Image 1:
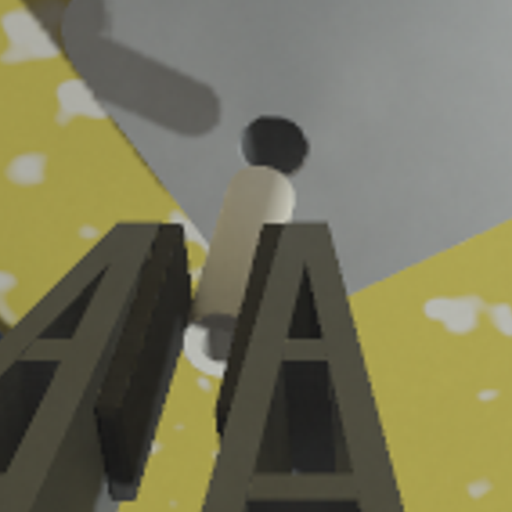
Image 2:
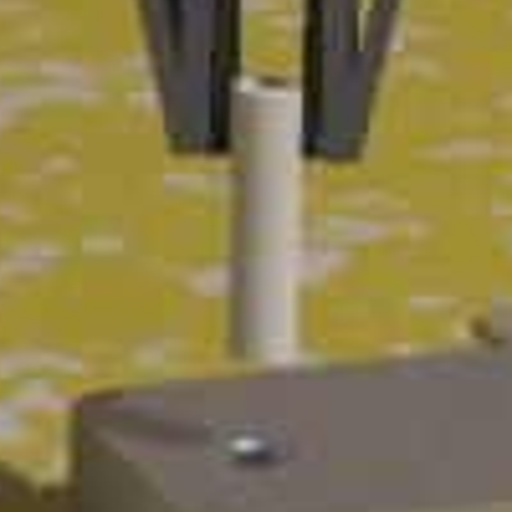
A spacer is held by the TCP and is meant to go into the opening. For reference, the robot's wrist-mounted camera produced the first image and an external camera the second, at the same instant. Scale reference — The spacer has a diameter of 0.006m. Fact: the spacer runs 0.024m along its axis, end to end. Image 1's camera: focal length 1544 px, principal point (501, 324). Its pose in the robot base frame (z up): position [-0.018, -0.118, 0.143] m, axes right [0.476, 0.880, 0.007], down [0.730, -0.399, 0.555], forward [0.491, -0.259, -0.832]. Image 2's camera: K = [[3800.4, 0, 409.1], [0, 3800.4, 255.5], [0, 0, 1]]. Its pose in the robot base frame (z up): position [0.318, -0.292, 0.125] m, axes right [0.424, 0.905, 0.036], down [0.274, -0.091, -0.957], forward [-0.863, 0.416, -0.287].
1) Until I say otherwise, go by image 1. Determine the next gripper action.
It's lined up and straight, so push it straight in.
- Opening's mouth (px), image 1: (273, 147)
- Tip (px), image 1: (260, 195)
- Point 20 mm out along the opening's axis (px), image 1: (245, 257)
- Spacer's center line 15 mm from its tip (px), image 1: (236, 285)
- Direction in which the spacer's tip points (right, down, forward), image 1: [0.00, -0.55, 0.83]
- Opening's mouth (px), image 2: (259, 455)
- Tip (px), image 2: (261, 352)
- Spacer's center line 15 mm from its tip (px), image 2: (265, 185)
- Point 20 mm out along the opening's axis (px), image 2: (265, 236)
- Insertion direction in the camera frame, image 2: [-0.04, 0.96, 0.29]
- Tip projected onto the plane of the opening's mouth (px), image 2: (259, 455)
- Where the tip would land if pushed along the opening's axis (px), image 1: (273, 147)
